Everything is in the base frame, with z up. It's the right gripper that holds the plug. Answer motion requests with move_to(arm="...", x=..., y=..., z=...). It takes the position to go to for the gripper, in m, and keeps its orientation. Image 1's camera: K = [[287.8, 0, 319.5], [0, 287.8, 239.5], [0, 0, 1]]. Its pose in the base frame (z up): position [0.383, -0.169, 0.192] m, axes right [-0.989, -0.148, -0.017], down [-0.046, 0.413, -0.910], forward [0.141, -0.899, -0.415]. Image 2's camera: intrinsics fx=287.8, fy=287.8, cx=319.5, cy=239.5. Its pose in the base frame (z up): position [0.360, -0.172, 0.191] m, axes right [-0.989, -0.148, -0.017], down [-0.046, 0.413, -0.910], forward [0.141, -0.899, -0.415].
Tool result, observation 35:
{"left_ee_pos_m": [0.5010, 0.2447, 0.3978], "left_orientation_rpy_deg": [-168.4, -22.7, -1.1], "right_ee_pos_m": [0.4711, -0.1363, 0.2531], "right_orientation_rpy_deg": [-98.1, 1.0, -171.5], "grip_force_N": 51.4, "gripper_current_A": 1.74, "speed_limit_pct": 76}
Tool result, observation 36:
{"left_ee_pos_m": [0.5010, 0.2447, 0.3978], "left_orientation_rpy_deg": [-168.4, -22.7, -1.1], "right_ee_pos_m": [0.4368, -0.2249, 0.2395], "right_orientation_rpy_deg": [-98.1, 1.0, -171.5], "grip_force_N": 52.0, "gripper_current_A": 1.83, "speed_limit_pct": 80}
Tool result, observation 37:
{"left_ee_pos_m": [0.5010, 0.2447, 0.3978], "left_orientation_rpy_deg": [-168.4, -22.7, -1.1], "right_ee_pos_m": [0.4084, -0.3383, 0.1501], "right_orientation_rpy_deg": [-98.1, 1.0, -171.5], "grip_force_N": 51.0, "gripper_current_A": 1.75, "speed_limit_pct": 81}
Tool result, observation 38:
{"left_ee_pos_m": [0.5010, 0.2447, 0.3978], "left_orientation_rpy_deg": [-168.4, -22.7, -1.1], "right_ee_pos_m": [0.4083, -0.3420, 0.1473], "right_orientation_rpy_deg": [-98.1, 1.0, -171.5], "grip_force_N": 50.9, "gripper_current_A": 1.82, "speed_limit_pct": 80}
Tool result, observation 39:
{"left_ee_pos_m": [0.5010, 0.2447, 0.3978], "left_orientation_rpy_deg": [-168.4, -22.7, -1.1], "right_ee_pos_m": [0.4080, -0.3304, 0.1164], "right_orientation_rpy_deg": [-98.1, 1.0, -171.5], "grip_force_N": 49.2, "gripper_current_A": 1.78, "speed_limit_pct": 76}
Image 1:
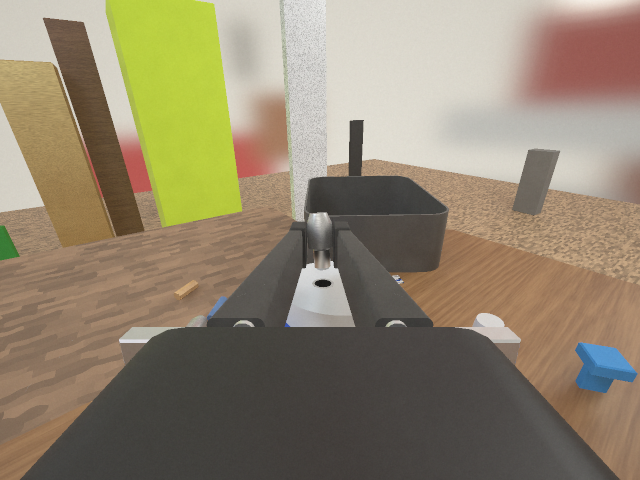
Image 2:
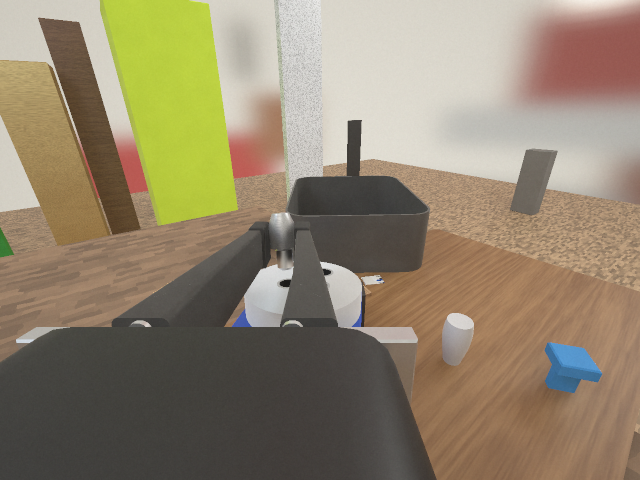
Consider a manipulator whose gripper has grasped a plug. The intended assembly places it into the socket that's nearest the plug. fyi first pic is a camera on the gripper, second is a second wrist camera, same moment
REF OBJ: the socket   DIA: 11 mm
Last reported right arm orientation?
[-98.1, 1.0, -171.5]

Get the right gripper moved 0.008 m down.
move_to(arm="right", x=0.4080, y=-0.3304, z=0.1084)
